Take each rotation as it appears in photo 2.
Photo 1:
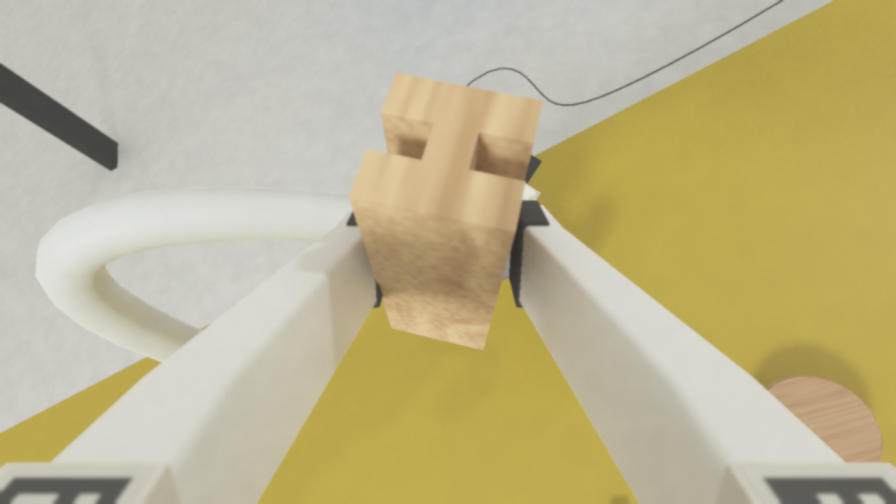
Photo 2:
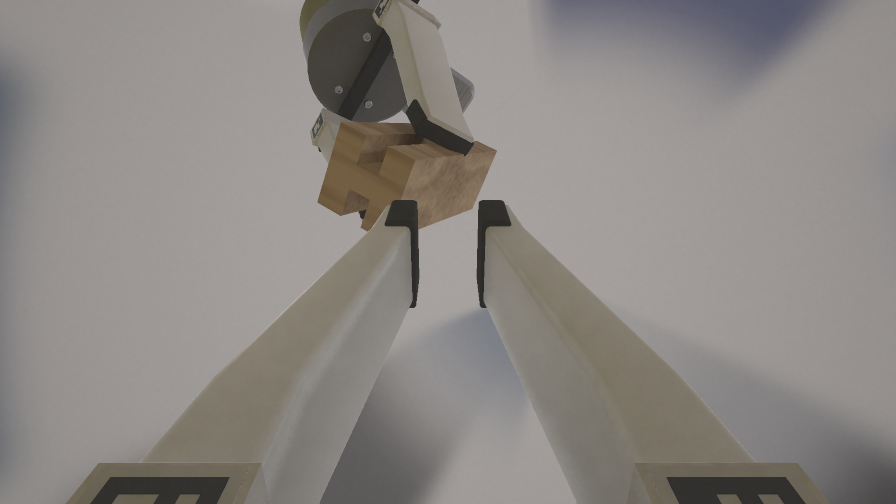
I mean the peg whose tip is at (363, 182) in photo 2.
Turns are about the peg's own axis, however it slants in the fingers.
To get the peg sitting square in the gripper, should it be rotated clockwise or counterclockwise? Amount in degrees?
clockwise, 13.7°
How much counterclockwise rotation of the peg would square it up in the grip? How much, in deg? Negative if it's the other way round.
-13.7
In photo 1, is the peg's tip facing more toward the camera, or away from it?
away
